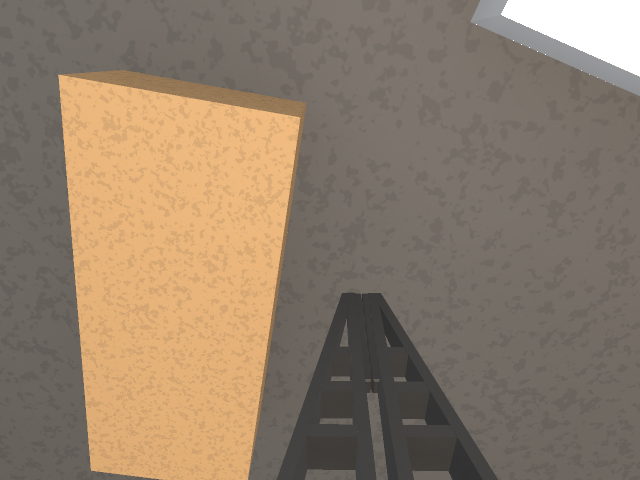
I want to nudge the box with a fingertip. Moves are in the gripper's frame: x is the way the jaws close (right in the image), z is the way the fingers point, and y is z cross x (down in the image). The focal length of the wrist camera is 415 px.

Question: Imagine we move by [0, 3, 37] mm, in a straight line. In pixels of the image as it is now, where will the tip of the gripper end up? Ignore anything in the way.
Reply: [353, 244]

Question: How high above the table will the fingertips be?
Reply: -22 mm

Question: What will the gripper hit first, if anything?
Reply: The table

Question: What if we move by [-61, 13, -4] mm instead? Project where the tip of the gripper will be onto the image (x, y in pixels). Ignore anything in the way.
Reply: [151, 341]

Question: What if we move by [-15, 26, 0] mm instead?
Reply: [311, 365]
